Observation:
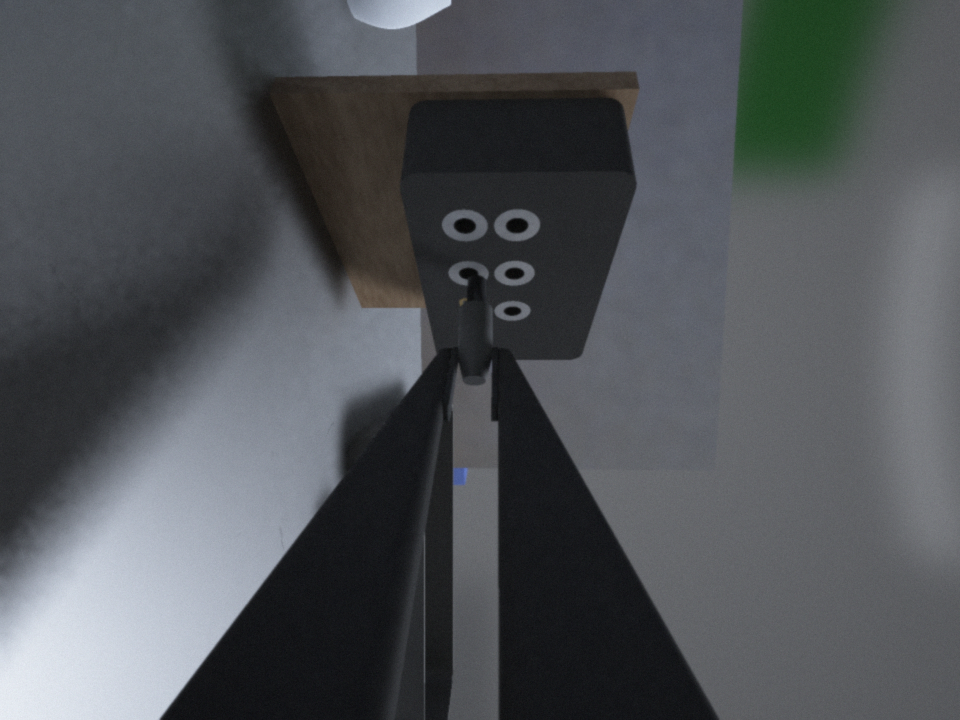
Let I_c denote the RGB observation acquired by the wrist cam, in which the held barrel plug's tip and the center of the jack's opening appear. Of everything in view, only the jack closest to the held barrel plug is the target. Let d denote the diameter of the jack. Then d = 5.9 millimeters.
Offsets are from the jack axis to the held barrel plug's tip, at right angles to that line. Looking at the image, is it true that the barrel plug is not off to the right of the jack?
No
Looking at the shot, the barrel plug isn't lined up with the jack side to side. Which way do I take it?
Left
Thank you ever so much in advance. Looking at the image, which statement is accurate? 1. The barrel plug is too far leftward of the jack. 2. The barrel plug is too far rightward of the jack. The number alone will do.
2
